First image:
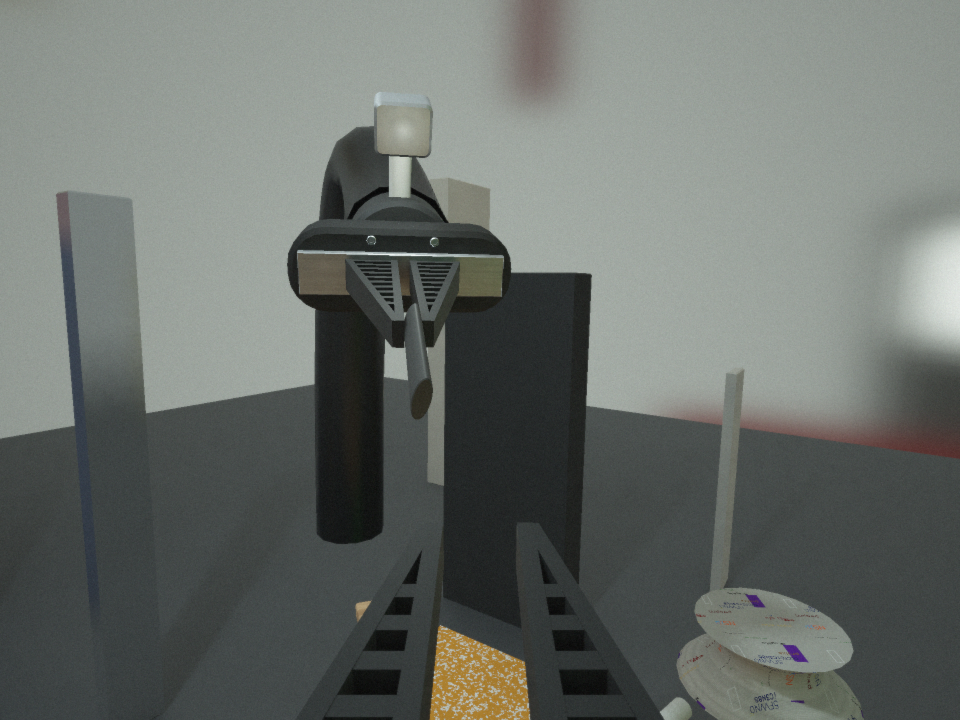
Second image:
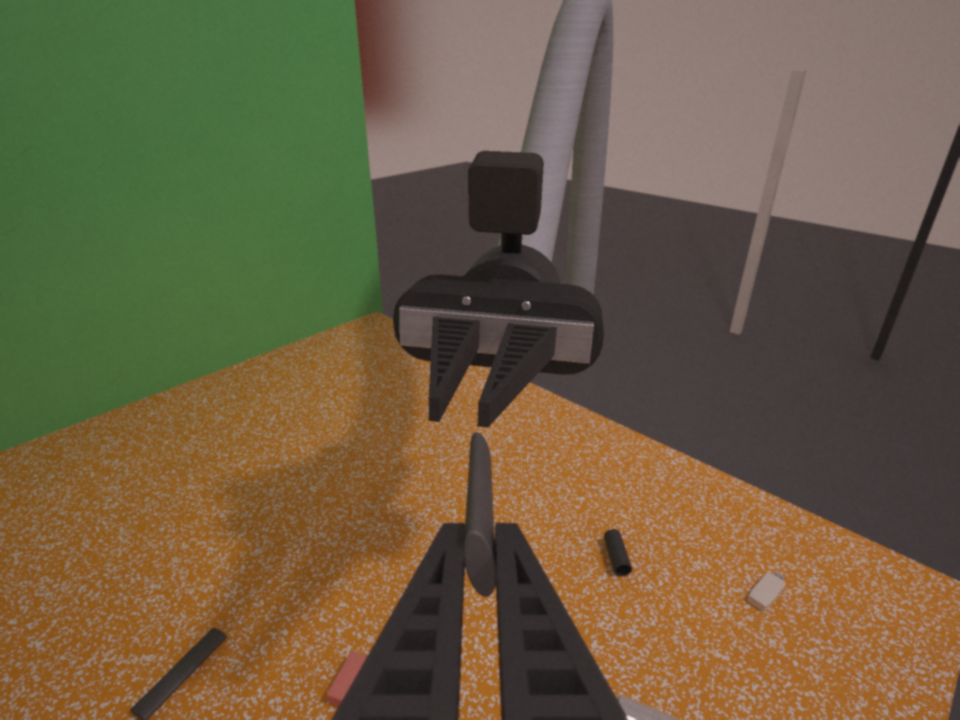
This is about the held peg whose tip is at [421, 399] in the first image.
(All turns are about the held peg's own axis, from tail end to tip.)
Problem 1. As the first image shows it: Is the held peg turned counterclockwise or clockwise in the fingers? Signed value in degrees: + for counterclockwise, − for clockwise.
-11
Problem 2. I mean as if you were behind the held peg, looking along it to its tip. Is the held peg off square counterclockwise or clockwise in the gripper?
counterclockwise
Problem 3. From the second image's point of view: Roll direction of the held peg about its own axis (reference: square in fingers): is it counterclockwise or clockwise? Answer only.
counterclockwise
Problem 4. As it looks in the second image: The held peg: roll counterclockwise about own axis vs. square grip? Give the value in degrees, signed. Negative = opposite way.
11
